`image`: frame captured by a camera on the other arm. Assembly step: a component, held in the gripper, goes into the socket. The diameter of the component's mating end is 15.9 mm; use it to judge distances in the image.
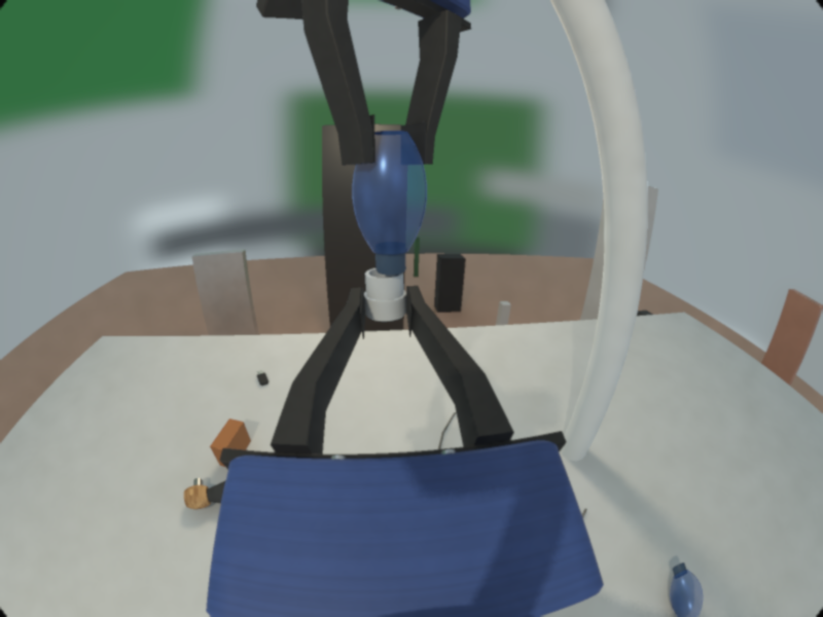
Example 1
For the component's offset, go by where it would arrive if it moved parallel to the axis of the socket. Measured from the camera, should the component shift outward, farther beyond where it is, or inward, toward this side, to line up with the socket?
Outward
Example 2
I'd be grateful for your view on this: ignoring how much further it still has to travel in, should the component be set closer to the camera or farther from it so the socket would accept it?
farther
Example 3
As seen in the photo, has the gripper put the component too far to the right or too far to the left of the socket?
It has put it too far to the right.
